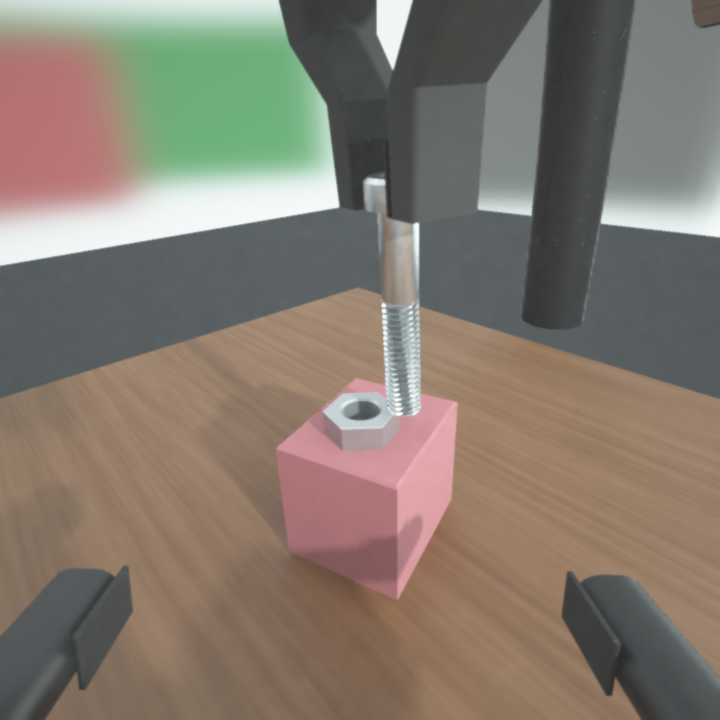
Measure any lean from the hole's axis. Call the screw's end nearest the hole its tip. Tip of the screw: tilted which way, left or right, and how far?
2° to the right
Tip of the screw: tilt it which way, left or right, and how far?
2° to the left
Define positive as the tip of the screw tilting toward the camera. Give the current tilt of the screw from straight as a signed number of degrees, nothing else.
-3
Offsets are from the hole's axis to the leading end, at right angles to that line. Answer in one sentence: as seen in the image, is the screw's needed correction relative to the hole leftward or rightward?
Its needed correction is leftward.
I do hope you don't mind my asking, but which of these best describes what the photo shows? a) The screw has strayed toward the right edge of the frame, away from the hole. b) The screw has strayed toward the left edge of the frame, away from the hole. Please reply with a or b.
a
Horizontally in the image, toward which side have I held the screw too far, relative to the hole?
The right.
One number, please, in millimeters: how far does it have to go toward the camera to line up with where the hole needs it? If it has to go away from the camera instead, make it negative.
-3.9 mm
